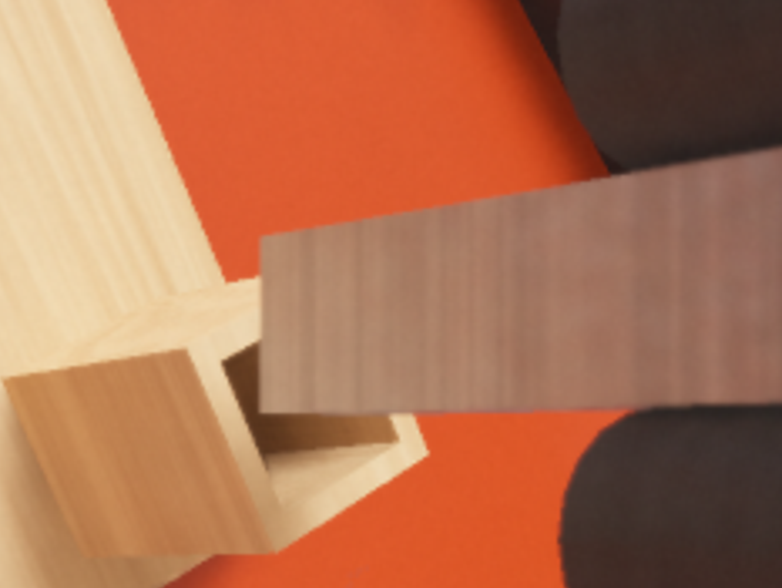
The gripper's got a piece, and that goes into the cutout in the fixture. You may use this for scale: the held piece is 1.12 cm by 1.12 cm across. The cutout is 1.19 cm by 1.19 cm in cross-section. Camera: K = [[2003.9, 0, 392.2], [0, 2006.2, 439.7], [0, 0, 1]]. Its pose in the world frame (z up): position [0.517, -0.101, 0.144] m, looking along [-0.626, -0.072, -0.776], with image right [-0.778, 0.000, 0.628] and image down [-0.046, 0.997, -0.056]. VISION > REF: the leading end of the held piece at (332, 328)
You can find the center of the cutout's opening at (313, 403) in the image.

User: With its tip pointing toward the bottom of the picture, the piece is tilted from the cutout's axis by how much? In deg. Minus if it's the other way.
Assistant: -2.5
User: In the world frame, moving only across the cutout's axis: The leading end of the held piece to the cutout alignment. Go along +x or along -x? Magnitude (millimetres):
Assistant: 6 mm -x
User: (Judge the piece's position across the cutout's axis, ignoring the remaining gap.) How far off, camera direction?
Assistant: 6 mm too close to the camera.
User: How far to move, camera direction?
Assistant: 6 mm away from the camera.
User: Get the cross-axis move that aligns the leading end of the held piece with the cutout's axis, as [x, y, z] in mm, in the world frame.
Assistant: [-6.4, 3.8, 0.0]
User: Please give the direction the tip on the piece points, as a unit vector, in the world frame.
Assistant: [-0.09, -0.06, -0.99]
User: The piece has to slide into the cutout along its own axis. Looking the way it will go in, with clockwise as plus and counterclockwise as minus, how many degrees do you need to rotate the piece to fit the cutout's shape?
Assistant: -25.9°
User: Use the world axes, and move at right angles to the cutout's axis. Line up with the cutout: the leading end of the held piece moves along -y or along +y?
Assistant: +y
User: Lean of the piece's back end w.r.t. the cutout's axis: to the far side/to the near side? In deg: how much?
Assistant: 5.7° to the near side
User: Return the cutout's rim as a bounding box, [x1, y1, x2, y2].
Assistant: [219, 293, 401, 515]
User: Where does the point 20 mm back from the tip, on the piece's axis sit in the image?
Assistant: (519, 311)
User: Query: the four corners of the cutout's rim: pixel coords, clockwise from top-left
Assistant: (219, 361), (340, 293), (401, 441), (285, 515)
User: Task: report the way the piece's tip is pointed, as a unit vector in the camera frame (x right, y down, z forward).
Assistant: [-0.55, 0.00, 0.83]
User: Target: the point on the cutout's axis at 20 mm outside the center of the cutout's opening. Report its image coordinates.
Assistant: (501, 380)
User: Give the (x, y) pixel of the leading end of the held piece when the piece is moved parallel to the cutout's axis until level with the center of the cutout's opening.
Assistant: (239, 343)
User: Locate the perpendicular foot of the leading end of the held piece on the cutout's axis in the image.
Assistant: (408, 391)
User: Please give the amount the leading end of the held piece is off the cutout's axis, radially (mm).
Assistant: 7
